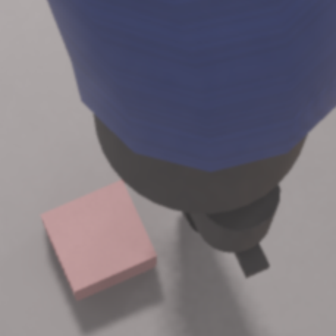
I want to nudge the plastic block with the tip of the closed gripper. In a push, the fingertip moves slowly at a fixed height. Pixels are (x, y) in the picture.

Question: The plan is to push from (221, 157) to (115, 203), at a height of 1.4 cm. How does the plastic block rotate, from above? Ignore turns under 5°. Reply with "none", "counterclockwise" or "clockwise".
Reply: counterclockwise

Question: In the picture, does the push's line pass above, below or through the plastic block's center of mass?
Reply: Above it

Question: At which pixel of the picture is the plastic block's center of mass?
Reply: (99, 240)

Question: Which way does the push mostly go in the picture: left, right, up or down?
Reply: left
